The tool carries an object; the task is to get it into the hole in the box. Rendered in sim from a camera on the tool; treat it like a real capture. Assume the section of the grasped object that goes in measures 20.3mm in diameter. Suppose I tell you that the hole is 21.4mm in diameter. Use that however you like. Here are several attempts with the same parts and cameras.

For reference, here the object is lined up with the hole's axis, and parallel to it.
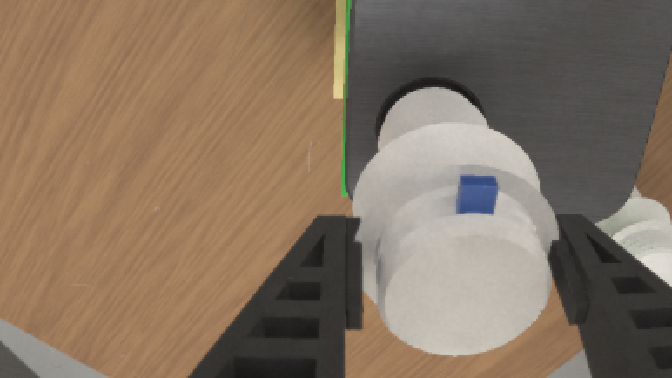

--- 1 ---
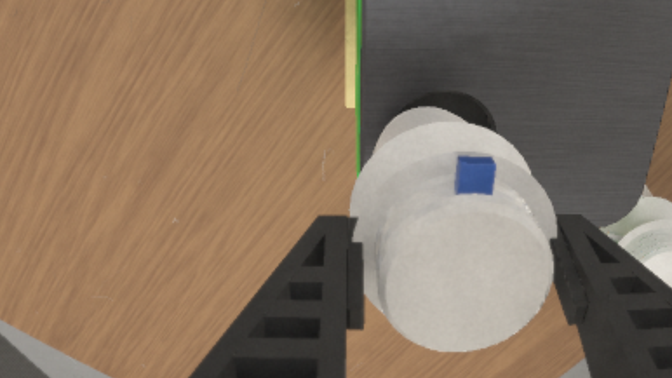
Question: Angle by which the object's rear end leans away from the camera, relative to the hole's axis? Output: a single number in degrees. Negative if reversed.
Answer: -8

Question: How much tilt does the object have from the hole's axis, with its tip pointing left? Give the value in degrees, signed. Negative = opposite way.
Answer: 3

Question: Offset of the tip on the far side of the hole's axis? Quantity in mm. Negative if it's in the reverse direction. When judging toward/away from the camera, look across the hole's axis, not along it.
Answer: 0.3

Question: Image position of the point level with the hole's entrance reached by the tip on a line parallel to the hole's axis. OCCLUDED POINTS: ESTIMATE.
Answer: [423, 144]

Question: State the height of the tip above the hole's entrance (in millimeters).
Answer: 2.5 mm

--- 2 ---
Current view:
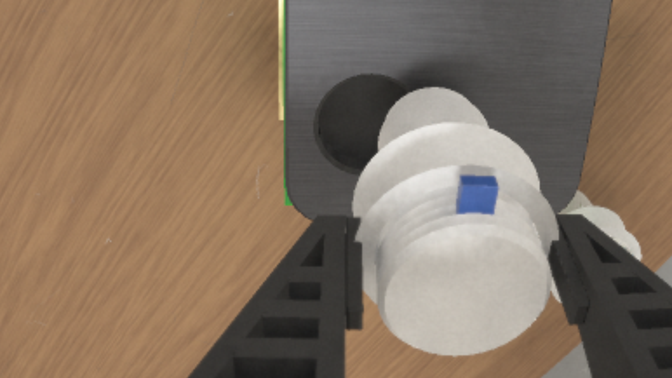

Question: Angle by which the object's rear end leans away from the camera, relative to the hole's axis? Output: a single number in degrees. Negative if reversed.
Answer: 4

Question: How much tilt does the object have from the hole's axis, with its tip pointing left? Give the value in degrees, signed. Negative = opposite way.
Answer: -5

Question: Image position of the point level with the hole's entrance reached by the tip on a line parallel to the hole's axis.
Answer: [429, 125]

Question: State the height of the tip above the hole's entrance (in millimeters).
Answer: 2.3 mm

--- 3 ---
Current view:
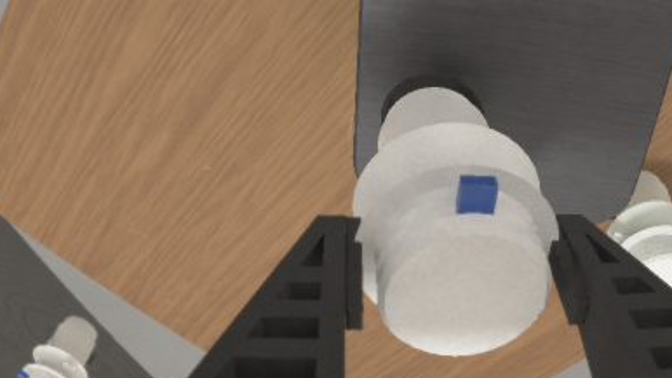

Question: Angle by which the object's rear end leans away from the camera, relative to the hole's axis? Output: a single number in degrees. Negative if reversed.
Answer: -3

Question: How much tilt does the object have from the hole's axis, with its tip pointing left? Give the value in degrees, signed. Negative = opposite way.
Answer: 9

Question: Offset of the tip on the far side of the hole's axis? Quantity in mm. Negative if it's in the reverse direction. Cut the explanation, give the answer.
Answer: -3.2

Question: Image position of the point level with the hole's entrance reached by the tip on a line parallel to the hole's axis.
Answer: [433, 108]

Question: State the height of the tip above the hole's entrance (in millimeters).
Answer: 9.1 mm
